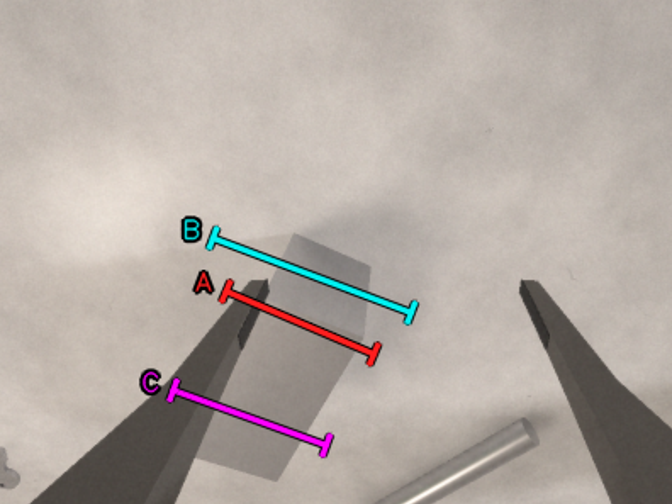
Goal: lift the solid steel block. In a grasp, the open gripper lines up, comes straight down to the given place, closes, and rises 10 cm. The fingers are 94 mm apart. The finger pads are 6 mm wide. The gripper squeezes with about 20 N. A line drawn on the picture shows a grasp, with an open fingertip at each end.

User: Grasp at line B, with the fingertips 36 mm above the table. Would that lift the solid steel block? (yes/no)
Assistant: no
